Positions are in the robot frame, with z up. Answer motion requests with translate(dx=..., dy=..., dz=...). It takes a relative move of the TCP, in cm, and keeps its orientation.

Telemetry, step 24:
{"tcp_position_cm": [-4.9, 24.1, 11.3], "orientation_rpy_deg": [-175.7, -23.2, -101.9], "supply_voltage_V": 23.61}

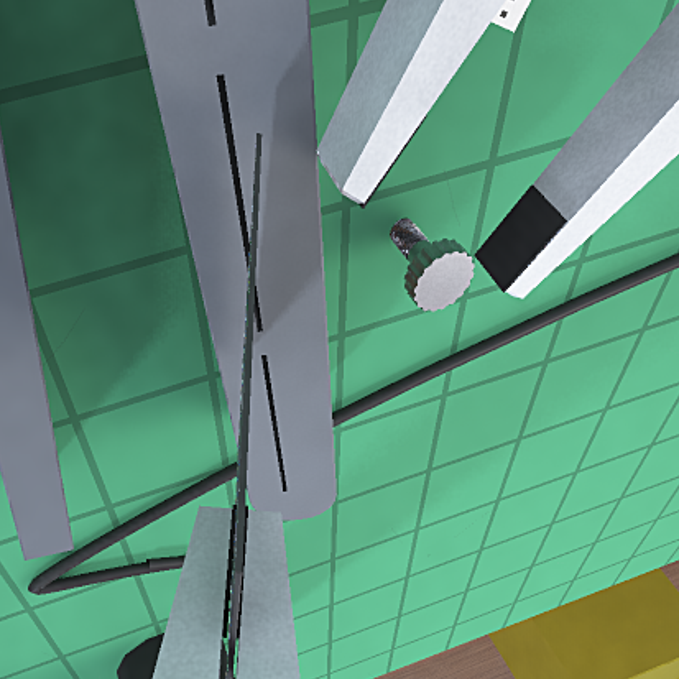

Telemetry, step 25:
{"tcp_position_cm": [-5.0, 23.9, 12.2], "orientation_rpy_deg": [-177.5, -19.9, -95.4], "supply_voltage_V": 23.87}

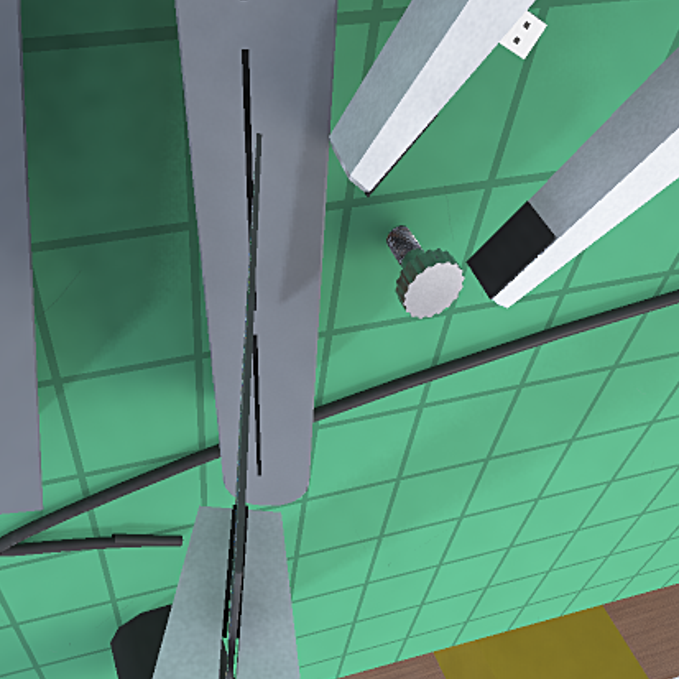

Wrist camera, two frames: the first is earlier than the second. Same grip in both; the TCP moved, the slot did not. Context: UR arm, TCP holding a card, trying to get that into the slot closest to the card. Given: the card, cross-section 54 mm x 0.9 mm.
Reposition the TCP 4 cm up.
translate(dx=0.0, dy=0.0, dz=4.0)
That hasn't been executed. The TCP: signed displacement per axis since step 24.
[-0.1, -0.2, 0.9]
